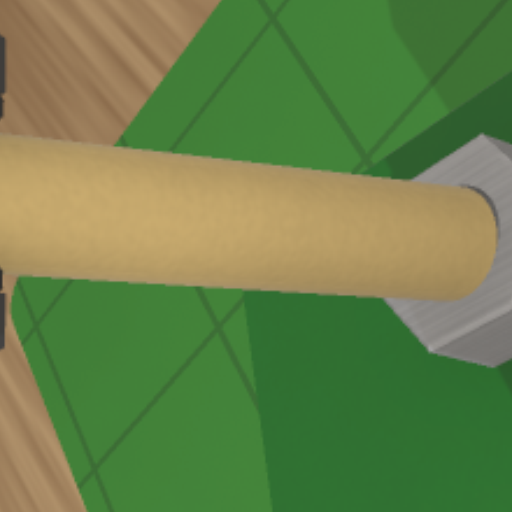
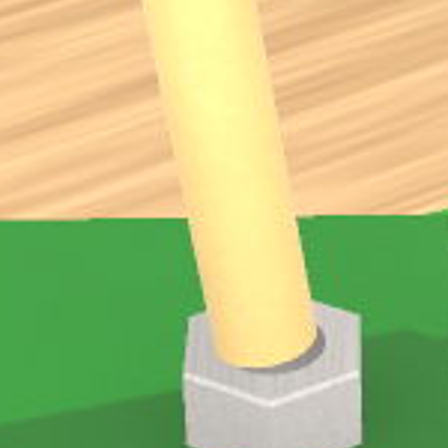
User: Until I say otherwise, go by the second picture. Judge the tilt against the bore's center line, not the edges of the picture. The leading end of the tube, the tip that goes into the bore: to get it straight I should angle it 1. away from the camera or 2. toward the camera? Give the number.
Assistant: 1
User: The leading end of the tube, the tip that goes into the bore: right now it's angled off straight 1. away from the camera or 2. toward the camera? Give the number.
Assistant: 2
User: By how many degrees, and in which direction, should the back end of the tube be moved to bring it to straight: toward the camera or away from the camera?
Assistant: 4°, toward the camera
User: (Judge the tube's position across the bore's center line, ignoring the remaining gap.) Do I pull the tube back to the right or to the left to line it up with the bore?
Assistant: right
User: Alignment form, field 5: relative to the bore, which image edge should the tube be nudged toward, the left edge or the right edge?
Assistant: Right edge
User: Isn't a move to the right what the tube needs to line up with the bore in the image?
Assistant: Yes
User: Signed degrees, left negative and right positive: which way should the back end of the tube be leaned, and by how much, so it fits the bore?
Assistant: +7°
